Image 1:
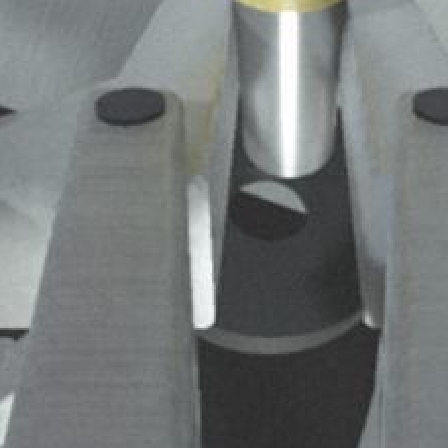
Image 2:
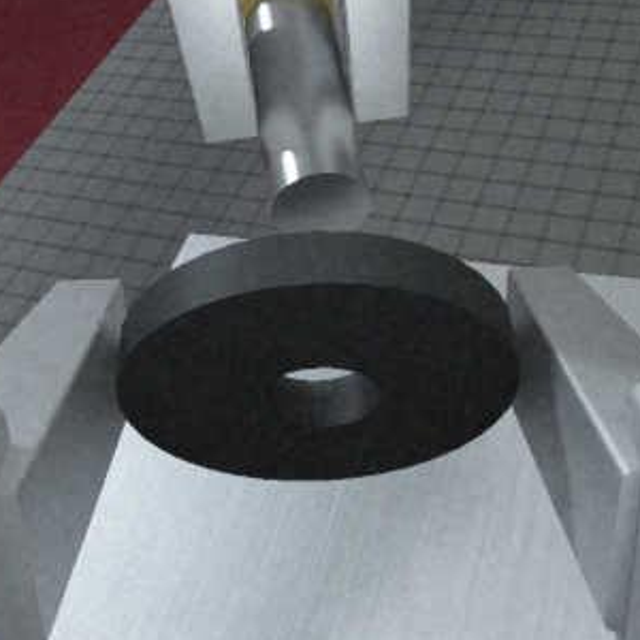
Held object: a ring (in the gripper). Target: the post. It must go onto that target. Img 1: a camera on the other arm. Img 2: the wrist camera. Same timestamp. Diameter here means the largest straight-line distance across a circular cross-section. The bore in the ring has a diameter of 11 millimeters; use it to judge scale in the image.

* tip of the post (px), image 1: [289, 138]
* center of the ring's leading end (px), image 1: [269, 201]
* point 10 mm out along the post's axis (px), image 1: [289, 182]
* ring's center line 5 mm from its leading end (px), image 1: [266, 218]
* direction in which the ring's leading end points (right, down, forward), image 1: [0.09, -0.56, -0.83]
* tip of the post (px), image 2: [321, 209]
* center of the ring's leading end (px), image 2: [317, 350]
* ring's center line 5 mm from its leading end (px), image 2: [320, 397]
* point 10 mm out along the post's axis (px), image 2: [334, 286]
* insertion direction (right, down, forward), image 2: [-0.14, -0.82, 0.55]
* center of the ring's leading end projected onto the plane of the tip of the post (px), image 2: [297, 218]
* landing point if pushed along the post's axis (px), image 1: [266, 131]
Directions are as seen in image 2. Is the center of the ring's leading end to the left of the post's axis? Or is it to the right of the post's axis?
left
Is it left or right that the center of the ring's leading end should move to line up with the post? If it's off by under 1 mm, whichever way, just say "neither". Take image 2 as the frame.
right
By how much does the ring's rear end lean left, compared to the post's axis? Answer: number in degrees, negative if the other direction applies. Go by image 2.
+5
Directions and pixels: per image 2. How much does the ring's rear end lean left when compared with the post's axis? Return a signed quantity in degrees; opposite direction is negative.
+5
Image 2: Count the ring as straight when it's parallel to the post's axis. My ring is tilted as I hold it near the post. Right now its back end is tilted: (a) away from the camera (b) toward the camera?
a
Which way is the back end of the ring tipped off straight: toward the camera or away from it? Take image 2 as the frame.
The back end is tipped away from the camera.
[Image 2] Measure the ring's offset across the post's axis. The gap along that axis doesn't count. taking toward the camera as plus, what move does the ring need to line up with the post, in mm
+0.8 mm
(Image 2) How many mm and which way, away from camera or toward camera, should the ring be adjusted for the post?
0.8 mm toward the camera.
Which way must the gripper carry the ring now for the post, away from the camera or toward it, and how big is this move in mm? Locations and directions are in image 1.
Toward the camera, 0.9 mm.
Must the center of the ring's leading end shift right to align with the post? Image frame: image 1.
yes
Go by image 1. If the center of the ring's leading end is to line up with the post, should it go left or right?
right
